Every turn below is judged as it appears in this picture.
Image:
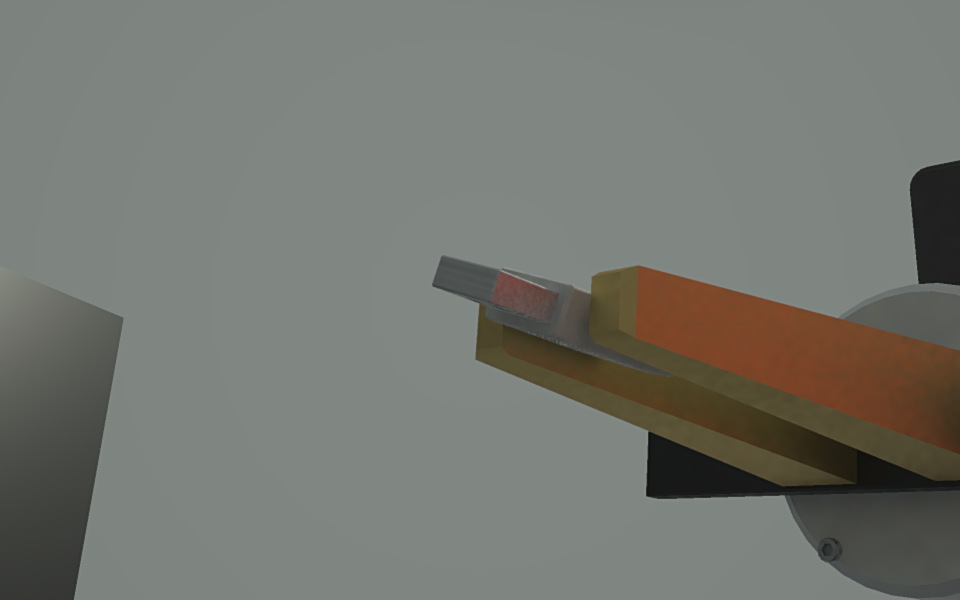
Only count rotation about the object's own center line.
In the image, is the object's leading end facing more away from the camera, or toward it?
toward
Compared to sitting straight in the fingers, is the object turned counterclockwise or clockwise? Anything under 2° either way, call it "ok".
clockwise
